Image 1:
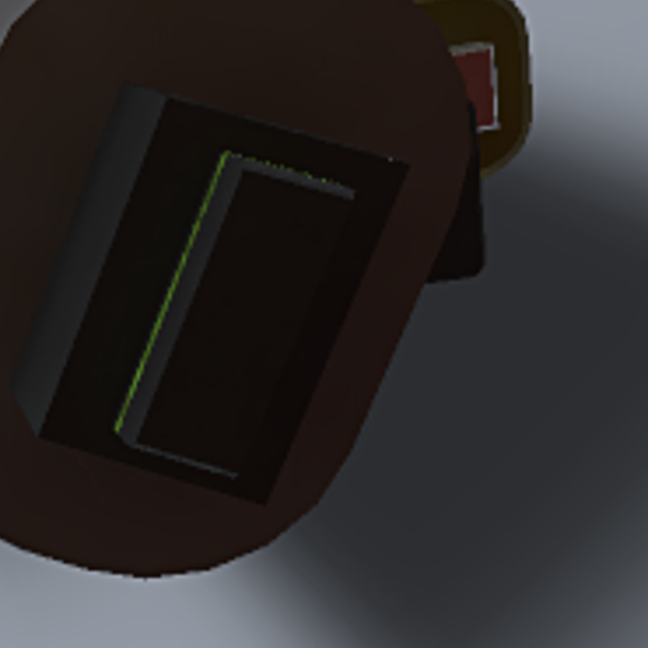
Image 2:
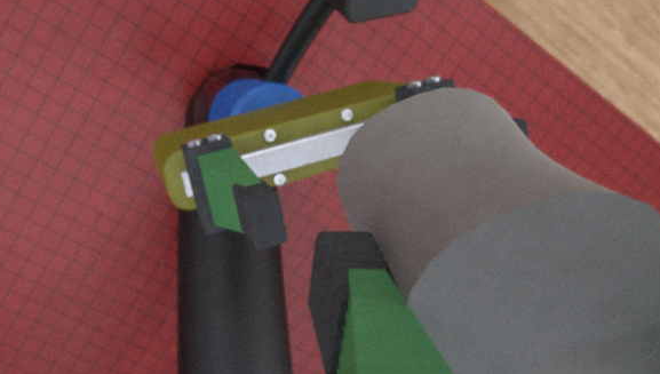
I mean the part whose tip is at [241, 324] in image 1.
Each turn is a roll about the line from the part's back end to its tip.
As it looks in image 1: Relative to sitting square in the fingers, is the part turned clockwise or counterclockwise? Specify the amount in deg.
clockwise, 25.8 degrees
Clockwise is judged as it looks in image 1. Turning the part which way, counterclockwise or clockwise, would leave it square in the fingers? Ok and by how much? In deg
counterclockwise, 25.8 degrees
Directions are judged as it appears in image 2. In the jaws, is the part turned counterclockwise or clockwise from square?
counterclockwise
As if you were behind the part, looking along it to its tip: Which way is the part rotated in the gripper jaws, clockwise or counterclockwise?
counterclockwise
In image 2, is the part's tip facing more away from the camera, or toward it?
away
